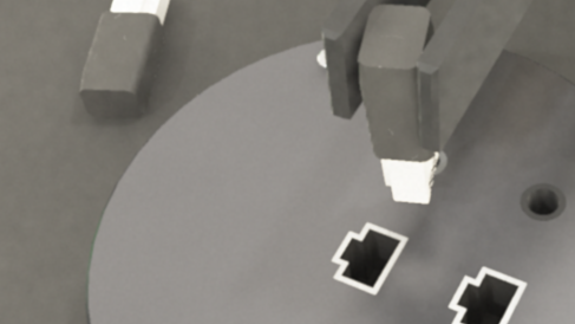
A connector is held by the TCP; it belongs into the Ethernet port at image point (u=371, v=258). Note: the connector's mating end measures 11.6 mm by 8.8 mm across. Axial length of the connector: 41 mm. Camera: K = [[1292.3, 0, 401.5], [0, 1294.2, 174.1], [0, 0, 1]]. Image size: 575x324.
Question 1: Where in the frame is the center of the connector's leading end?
(416, 177)
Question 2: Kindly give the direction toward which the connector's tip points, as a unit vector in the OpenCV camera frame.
[0.10, 0.59, 0.80]
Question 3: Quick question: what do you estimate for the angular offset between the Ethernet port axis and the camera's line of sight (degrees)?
33
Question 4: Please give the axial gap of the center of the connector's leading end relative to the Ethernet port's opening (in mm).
11
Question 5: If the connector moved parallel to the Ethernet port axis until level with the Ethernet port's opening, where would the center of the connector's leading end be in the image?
(419, 210)
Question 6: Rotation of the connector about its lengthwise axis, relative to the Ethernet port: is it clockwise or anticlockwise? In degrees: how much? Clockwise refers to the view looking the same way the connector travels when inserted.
16° anticlockwise
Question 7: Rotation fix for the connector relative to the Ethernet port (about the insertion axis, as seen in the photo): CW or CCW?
CW
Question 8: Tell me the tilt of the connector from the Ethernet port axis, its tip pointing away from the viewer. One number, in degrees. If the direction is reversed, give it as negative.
0
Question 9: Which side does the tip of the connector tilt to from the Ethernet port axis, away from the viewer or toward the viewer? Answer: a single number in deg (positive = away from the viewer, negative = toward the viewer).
0
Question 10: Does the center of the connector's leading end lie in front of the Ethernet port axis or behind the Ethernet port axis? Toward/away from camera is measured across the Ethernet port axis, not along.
behind
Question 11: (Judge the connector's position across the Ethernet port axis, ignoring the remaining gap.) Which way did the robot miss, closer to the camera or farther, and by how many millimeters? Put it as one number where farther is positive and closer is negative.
+10 mm
